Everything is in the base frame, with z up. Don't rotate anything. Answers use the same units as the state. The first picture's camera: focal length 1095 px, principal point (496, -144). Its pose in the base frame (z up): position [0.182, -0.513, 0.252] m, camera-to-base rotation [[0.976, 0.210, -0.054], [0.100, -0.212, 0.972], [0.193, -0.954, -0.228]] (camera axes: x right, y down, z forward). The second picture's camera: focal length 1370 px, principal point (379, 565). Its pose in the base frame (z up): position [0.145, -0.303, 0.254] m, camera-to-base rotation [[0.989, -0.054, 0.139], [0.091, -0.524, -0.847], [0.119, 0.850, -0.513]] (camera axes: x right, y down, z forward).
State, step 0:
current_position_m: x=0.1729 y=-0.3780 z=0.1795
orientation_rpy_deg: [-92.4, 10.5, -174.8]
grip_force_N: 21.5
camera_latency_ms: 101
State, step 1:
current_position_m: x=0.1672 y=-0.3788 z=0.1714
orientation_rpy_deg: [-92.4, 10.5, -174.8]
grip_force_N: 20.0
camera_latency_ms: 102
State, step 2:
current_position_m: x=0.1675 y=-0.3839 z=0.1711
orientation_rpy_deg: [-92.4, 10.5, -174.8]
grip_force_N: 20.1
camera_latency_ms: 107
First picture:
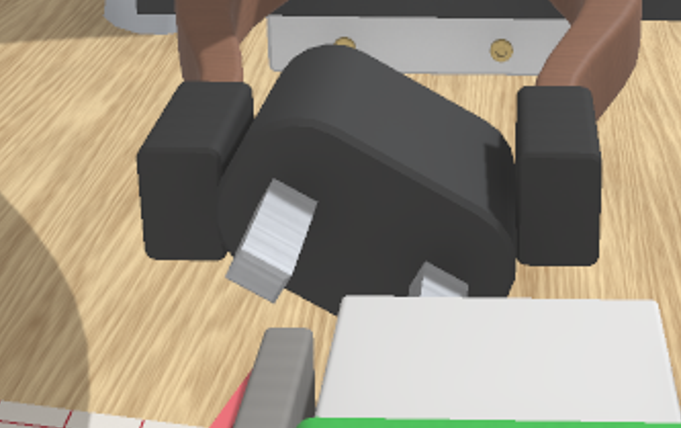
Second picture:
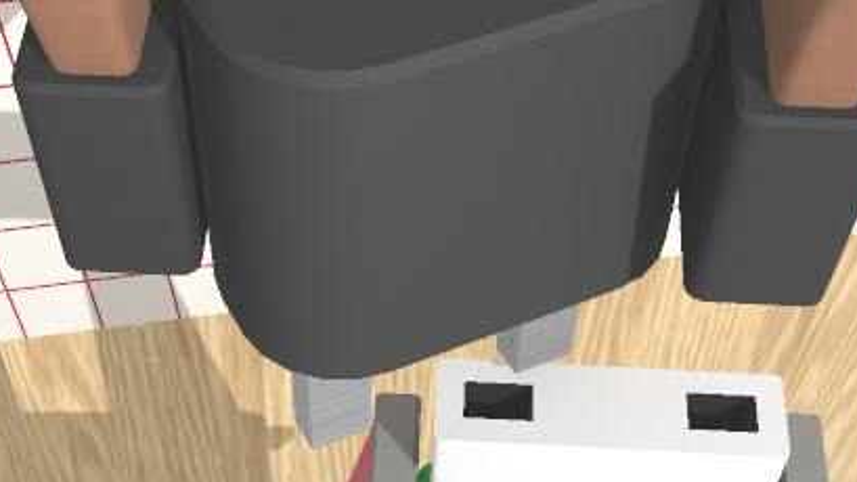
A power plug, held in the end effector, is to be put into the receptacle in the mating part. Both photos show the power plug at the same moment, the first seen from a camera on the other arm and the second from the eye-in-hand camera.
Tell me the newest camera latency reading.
107 ms
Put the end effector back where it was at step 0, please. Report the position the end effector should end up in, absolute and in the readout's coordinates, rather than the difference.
x=0.1729 y=-0.3780 z=0.1795
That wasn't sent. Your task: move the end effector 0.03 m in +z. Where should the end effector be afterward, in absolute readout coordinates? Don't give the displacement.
x=0.1675 y=-0.3839 z=0.2011
